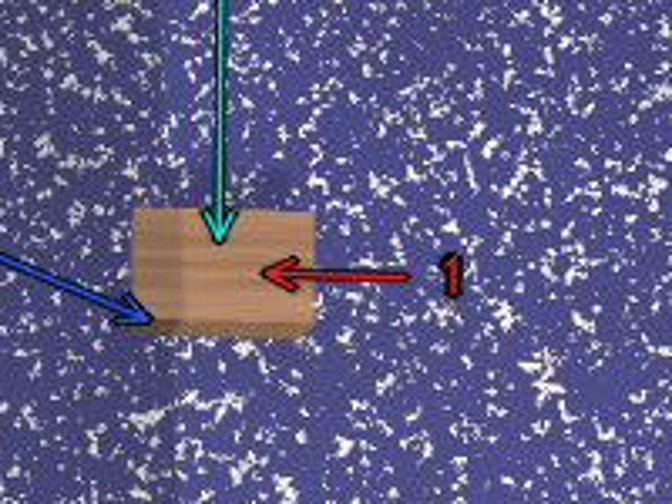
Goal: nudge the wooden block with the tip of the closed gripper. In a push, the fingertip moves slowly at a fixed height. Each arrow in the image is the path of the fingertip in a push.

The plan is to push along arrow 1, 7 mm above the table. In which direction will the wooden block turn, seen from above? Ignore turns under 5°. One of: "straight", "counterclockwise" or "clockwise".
straight
